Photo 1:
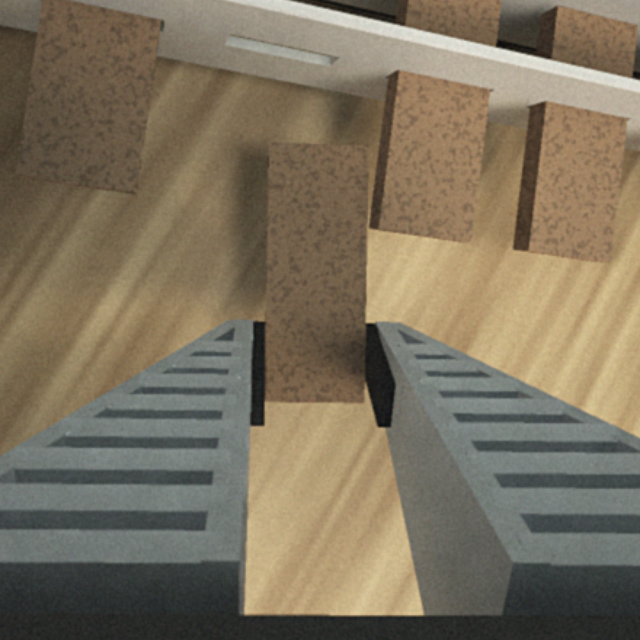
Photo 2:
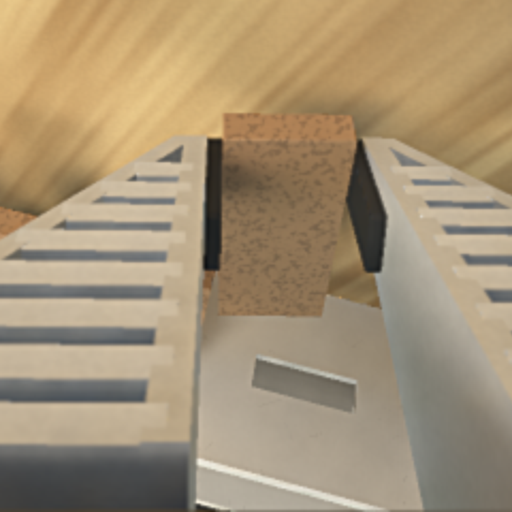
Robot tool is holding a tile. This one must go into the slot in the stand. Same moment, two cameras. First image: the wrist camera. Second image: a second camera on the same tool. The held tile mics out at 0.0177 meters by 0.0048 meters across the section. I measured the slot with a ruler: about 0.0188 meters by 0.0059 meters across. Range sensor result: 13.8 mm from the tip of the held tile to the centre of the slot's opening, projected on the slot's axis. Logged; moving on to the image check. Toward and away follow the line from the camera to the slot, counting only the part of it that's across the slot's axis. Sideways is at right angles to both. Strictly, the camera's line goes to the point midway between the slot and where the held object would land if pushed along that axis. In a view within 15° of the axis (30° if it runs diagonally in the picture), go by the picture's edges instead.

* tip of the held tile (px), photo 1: (317, 145)
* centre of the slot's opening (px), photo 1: (282, 51)
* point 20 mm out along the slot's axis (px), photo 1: (266, 167)
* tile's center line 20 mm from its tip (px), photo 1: (315, 255)
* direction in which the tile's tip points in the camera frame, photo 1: [0.02, -1.00, 0.01]
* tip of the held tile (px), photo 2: (269, 303)
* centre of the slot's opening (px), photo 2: (305, 383)
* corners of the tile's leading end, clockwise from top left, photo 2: (218, 289), (319, 290), (321, 317), (218, 316)
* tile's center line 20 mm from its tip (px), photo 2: (276, 237)
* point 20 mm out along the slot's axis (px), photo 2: (330, 331)
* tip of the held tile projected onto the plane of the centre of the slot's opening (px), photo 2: (256, 339)
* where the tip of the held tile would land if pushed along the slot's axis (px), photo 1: (328, 70)

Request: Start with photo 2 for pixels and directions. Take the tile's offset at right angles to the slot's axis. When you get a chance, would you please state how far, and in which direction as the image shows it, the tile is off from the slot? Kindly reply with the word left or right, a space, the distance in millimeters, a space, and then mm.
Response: left 11.0 mm

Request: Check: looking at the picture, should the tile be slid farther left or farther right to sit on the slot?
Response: Farther right

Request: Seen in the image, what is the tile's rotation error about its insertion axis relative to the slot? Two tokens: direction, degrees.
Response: anticlockwise 11.2

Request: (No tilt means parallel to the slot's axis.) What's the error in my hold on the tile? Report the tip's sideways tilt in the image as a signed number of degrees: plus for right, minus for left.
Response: 6.8°

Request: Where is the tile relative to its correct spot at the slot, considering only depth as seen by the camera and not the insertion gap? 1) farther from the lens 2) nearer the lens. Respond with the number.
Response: 1

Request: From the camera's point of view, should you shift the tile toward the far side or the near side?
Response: The near side

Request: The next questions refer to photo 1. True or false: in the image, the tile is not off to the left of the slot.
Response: True

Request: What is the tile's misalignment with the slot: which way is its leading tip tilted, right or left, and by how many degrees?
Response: Left, 6.7 degrees

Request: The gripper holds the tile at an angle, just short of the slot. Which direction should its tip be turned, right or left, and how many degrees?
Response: Right, 6.7 degrees

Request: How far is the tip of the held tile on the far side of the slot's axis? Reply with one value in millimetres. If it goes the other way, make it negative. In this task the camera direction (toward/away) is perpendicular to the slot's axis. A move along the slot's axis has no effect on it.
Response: 7.6

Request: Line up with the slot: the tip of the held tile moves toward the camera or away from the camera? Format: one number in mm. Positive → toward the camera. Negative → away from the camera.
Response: 7.6
